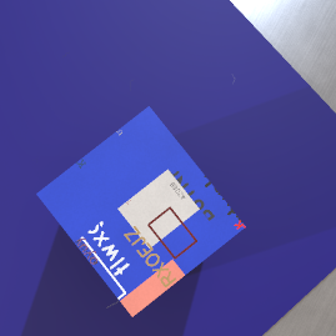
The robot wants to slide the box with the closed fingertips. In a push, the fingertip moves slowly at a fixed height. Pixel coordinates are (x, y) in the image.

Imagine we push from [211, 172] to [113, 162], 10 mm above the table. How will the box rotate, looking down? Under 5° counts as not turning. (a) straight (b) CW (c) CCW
c
